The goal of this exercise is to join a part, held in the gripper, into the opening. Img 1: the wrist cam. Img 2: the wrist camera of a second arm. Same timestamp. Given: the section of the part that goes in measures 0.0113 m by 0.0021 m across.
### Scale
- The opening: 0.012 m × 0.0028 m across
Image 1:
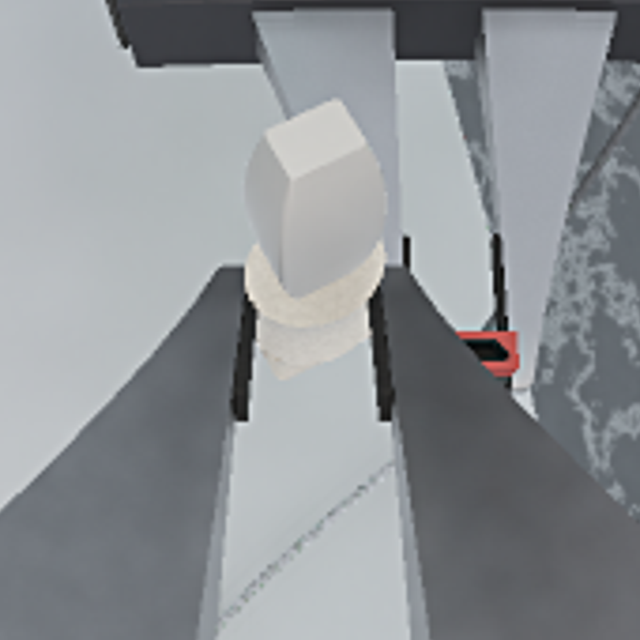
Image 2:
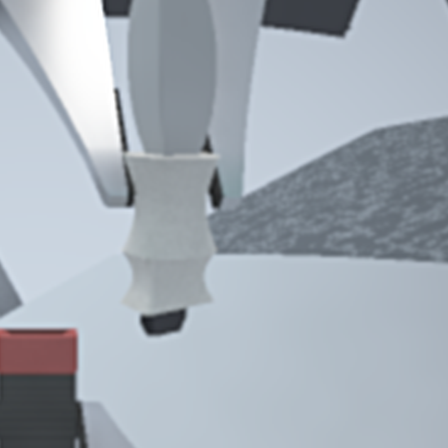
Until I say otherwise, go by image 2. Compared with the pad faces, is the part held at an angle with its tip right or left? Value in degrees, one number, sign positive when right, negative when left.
0
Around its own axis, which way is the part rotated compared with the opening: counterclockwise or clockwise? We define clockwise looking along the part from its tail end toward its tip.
counterclockwise
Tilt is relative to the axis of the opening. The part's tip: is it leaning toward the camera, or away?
away
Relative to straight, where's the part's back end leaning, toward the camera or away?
It's leaning toward the camera.
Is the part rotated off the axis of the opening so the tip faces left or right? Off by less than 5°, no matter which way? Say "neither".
neither
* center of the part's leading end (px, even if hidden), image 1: [314, 344]
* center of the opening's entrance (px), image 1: [470, 350]
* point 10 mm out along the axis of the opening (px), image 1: [478, 336]
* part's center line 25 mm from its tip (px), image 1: [314, 289]
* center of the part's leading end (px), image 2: [166, 332]
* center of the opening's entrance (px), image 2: [36, 331]
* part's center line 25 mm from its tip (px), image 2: [171, 201]
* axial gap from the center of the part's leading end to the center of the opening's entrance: 0.4 mm
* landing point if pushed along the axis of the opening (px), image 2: [166, 334]
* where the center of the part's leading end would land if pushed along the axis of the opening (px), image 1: [314, 344]
